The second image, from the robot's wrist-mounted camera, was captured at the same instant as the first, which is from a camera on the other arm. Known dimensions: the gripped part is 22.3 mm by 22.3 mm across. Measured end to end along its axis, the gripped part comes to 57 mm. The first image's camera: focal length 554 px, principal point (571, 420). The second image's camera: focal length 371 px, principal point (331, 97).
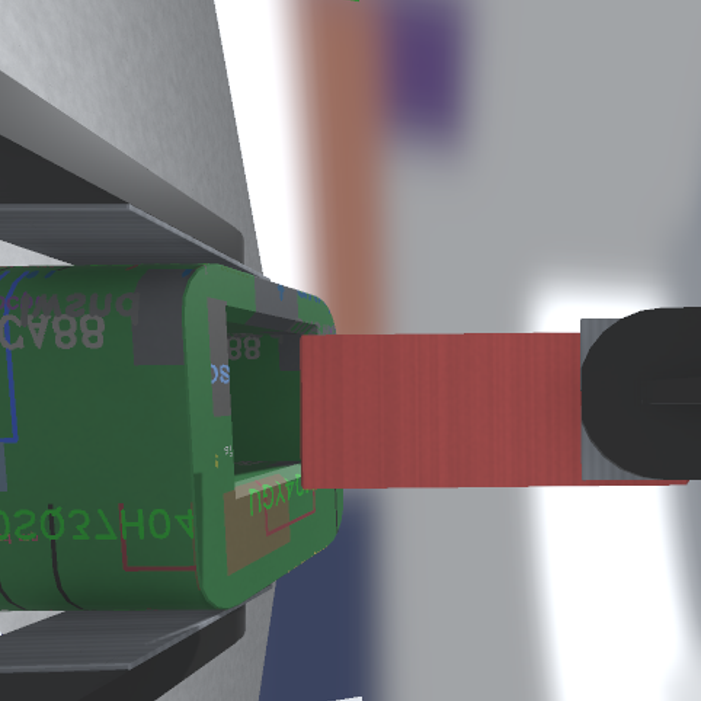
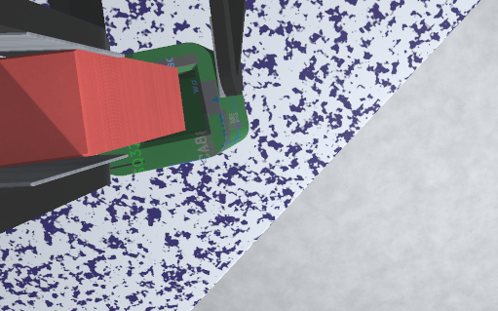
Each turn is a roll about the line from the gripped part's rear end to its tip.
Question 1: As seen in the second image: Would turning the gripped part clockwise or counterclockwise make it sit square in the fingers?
clockwise

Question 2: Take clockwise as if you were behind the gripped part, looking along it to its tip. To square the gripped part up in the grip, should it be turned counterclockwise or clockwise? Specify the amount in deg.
clockwise, 5 degrees

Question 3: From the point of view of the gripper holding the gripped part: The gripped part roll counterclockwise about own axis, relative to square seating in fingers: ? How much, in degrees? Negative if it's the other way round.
5

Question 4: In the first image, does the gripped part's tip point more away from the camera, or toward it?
away
